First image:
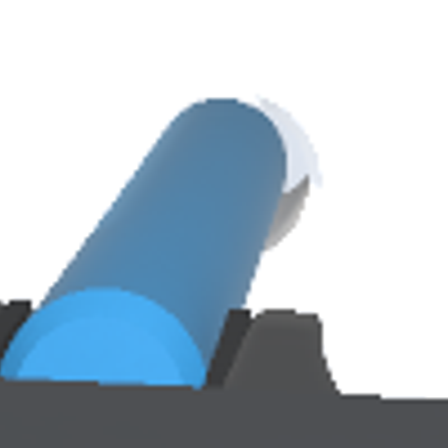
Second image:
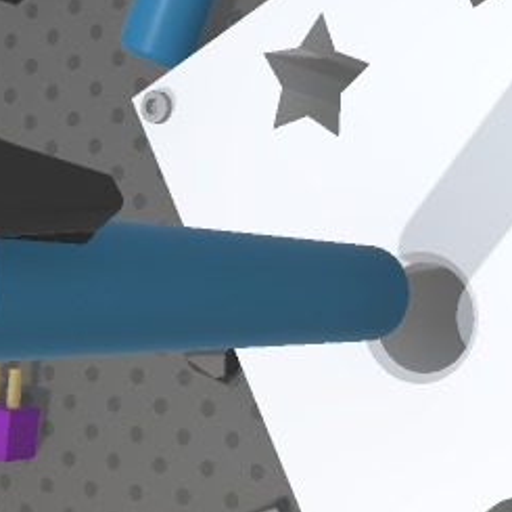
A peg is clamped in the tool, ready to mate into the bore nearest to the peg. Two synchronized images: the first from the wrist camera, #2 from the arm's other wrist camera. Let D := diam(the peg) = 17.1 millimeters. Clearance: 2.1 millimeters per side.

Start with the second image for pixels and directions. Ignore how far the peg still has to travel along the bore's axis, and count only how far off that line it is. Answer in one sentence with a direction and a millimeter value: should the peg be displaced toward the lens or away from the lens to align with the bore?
It should be displaced 3 mm toward the lens.
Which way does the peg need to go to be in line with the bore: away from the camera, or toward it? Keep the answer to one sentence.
It needs to go toward the camera.
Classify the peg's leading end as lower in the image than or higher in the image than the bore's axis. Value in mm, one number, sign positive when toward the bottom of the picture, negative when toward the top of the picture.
-4
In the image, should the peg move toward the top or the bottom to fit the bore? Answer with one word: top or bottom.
bottom
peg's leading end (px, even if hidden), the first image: (222, 162)
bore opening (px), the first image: (230, 184)
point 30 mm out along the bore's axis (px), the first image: (202, 245)
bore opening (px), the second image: (419, 317)
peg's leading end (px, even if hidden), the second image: (372, 293)
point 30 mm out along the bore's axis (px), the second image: (325, 319)
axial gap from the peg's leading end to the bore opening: 11 mm
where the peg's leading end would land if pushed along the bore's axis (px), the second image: (404, 294)
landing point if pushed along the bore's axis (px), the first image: (232, 143)
